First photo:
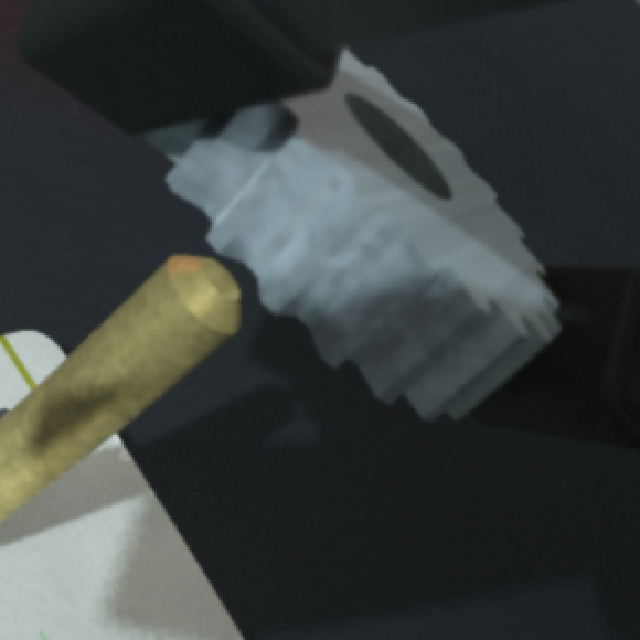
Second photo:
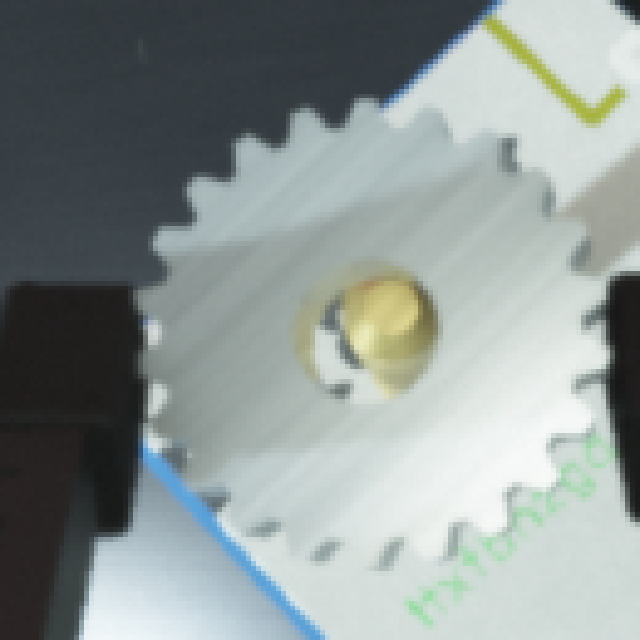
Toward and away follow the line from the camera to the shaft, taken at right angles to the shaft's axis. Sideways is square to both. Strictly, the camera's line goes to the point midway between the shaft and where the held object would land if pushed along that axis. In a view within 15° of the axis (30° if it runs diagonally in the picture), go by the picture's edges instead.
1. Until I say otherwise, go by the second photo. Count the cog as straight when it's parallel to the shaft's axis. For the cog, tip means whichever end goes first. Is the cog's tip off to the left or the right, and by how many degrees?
The right, 4°
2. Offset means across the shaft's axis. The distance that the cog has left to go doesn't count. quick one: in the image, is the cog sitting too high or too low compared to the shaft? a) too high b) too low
b
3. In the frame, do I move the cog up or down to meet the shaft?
up
